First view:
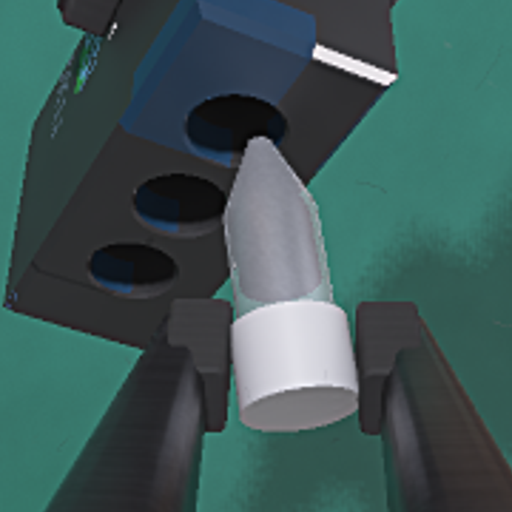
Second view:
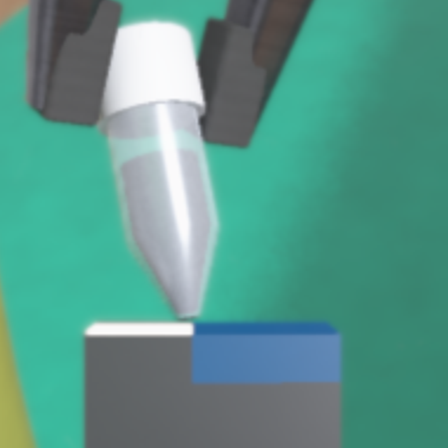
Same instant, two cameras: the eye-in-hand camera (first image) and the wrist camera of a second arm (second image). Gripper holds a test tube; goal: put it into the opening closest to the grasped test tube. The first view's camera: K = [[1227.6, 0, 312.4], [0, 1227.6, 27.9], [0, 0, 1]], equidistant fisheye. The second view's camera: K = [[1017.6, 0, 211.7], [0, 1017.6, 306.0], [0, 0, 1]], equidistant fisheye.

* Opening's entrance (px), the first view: (235, 132)
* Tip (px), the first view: (259, 143)
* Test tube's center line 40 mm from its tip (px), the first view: (299, 402)
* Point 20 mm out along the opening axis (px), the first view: (233, 242)
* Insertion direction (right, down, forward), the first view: [-0.03, -0.67, 0.74]
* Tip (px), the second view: (188, 318)
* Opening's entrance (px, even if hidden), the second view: (213, 326)
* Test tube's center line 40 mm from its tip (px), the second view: (139, 52)
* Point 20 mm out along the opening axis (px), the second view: (213, 183)
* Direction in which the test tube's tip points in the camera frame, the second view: [0.18, 0.97, -0.13]
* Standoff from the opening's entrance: 1.1 mm
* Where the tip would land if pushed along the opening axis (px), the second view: (188, 326)
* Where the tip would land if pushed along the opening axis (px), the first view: (259, 137)
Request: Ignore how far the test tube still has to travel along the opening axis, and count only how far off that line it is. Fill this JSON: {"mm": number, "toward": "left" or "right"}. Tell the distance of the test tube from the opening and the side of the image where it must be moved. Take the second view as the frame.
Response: {"mm": 3.6, "toward": "right"}
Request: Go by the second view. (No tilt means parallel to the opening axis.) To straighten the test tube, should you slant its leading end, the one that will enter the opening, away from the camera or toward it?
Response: away
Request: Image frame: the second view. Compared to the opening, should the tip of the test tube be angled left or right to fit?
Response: Left.
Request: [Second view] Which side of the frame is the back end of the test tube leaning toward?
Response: Left
